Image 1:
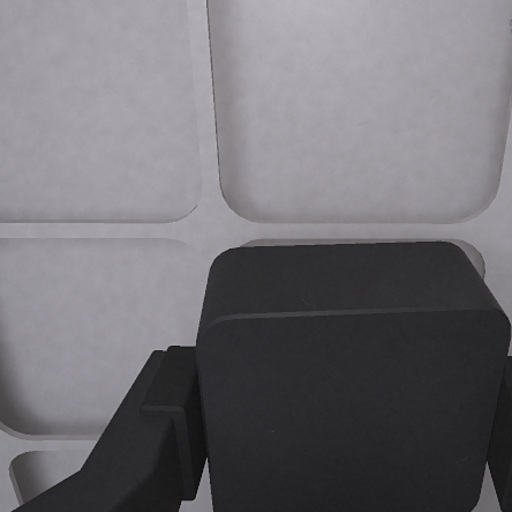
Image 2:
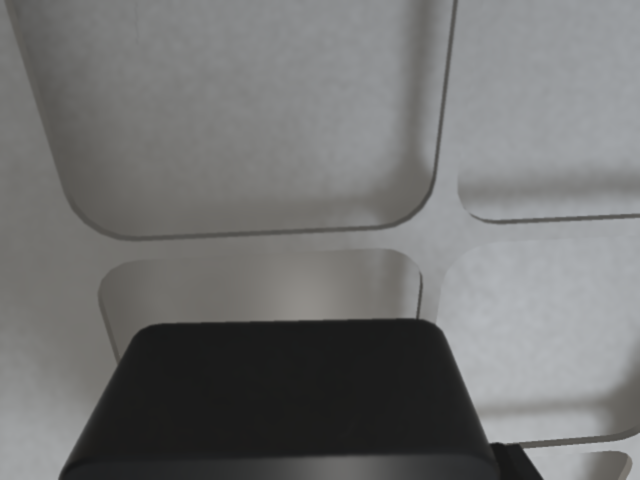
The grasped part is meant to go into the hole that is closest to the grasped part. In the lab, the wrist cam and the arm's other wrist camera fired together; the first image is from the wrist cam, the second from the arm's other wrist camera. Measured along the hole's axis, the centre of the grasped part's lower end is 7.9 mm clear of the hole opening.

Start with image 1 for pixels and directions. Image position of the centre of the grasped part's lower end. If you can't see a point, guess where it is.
(338, 350)
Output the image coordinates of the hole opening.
(353, 347)
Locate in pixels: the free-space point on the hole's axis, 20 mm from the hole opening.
(360, 409)
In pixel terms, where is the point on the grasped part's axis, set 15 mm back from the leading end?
(347, 400)
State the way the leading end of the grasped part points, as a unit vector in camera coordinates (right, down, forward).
[-0.09, -0.45, 0.89]
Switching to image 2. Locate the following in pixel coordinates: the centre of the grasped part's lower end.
(294, 429)
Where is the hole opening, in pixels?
(271, 378)
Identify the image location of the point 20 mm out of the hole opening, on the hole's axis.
(269, 475)
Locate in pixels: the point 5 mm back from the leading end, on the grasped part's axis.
(293, 454)
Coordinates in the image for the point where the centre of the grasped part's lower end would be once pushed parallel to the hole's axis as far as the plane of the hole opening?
(293, 395)
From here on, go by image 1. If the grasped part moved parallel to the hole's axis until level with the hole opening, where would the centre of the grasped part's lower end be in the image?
(336, 328)
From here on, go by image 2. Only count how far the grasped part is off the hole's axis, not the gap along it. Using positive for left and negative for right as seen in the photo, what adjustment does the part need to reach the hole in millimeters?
+4.1 mm
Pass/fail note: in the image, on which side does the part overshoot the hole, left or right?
Right
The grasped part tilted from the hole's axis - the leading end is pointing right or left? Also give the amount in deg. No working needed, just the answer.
Right, 4°
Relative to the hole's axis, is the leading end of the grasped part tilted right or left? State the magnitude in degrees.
Right, 4°
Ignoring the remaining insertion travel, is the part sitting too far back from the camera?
Yes.
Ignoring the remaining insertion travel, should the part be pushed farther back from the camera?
No.
